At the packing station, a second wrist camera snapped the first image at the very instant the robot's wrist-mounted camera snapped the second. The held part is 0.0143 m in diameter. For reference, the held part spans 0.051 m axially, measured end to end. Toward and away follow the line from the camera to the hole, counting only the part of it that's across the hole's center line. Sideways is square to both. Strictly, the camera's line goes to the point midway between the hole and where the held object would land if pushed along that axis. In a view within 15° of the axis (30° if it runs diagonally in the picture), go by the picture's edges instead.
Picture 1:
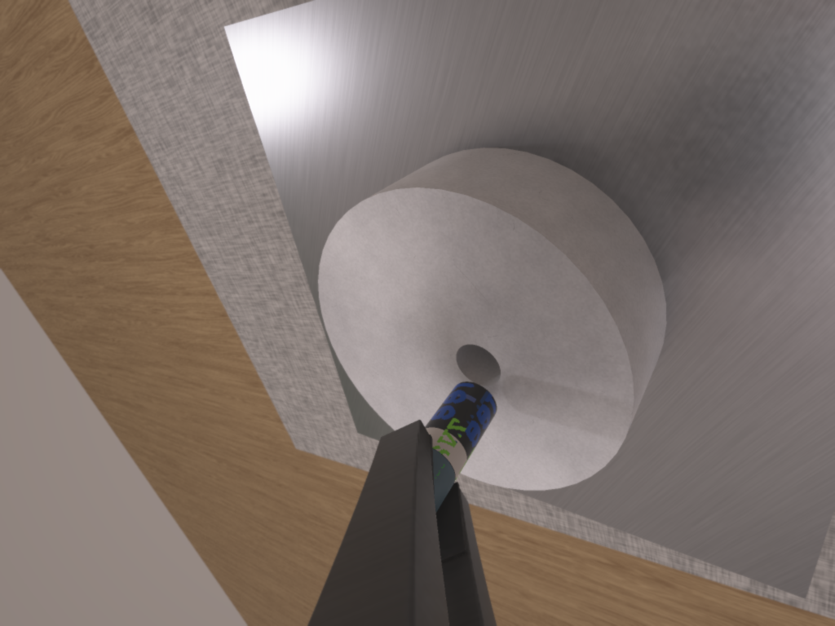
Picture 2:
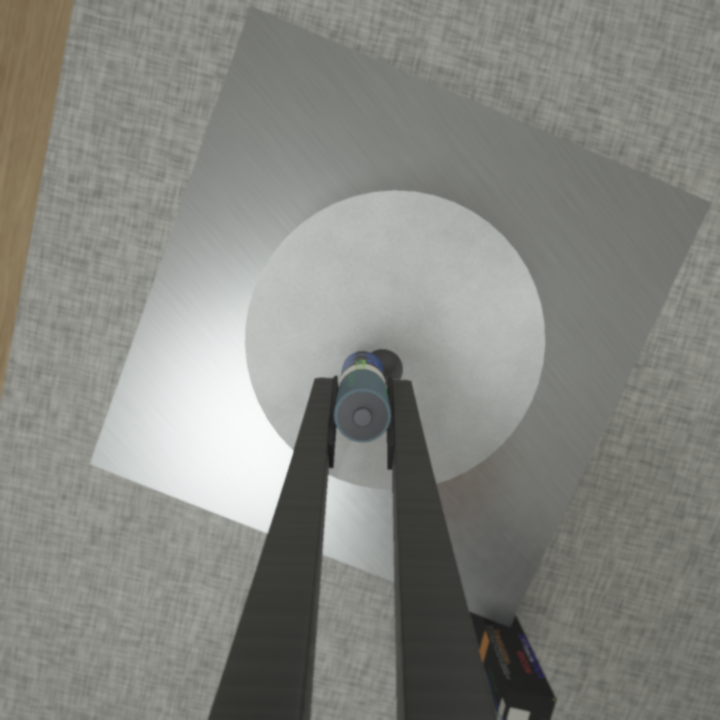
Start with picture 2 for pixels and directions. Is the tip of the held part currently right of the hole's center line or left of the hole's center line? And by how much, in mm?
left, 7.2 mm
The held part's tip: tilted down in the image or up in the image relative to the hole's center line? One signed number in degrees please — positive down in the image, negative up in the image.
-5.2
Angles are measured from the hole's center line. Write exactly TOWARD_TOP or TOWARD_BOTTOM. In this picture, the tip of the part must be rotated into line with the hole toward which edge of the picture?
TOWARD_BOTTOM
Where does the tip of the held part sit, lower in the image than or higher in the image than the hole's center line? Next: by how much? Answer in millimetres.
higher, 0.7 mm
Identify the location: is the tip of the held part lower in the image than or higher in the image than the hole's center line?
higher
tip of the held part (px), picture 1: [474, 400]
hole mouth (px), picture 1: [477, 365]
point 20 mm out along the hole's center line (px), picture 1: [443, 406]
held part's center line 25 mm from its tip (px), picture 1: [435, 458]
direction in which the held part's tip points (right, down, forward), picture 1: [0.49, -0.47, 0.73]
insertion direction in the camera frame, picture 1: [0.55, -0.50, 0.67]
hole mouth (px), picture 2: [382, 369]
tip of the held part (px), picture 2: [362, 370]
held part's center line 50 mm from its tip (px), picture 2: [362, 416]
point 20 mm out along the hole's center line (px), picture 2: [384, 378]
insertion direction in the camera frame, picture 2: [0.01, -0.12, 0.99]
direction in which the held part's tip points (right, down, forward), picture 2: [0.00, -0.21, 0.98]
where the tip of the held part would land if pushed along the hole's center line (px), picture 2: [362, 367]
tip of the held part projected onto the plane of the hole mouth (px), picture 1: [486, 385]
